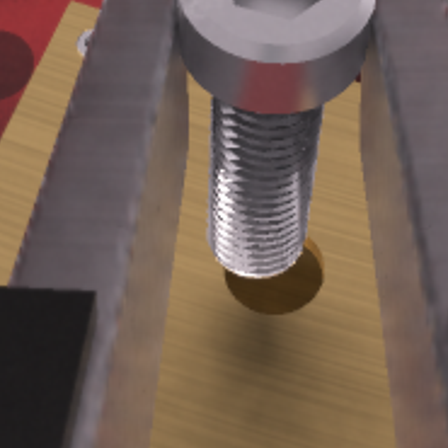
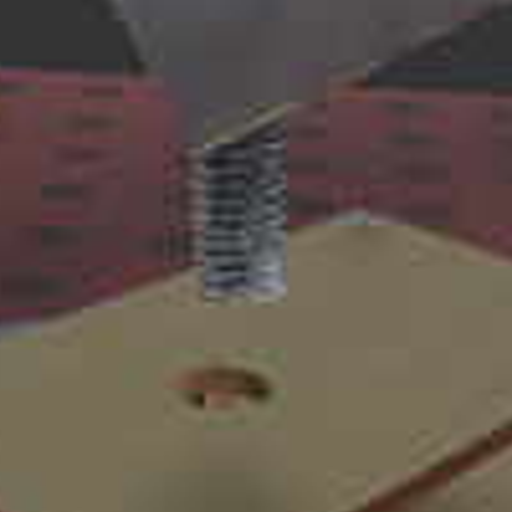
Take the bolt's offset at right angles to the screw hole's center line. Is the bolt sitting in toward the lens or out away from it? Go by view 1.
in
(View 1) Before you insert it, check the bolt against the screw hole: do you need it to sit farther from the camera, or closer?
Farther
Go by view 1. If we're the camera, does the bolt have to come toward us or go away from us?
away from us
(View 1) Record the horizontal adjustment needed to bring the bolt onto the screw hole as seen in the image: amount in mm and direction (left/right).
1.9 mm right
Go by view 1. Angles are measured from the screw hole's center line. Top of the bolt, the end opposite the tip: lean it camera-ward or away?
Camera-ward
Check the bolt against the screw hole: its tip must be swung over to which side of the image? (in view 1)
Right
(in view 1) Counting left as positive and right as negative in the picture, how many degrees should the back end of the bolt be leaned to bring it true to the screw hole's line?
2°
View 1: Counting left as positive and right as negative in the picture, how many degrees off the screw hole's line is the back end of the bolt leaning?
-2°
